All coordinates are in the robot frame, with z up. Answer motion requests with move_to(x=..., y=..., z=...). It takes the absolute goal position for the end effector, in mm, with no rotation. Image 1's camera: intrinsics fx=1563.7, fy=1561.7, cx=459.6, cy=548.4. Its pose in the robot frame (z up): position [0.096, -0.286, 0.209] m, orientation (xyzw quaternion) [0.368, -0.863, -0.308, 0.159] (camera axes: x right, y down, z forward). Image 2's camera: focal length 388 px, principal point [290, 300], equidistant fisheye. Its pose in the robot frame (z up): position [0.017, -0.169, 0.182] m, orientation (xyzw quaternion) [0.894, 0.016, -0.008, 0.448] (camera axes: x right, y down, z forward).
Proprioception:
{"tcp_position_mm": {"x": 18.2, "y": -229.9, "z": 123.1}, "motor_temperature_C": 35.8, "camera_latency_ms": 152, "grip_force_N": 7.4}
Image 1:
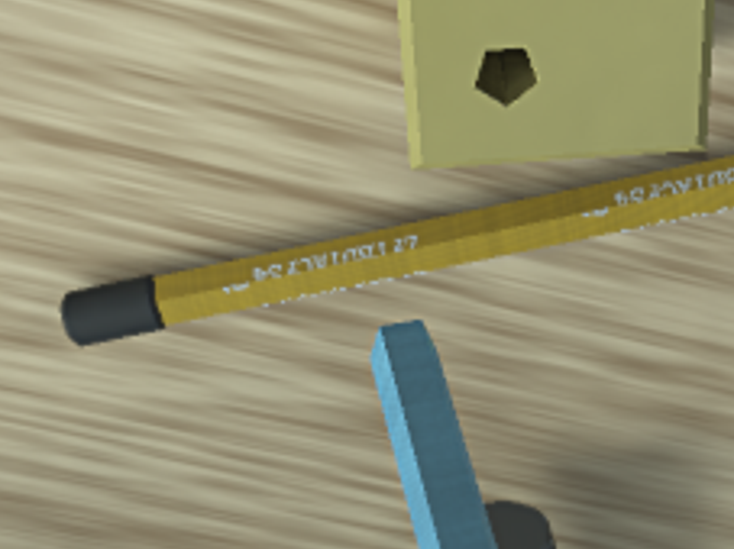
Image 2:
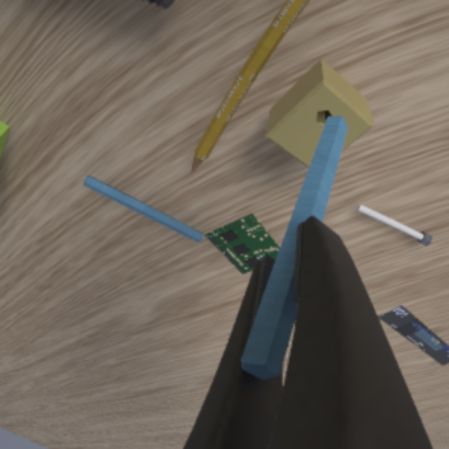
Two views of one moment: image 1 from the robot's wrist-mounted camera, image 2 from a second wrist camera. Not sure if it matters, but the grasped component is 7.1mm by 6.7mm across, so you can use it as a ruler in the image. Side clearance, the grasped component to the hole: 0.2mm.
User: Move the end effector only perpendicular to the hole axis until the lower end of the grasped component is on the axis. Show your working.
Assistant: Now at {"x": 18.2, "y": -229.9, "z": 123.1}
Move by {"x": -0.9, "y": -17.6, "z": 0.0}
x: 18.2 - 0.9 = 17.3
y: -229.9 - 17.6 = -247.5
z: 123.1 + 0.0 = 123.1
Answer: move_to(x=17.3, y=-247.5, z=123.1)

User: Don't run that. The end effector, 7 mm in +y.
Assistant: move_to(x=18.2, y=-222.9, z=123.1)
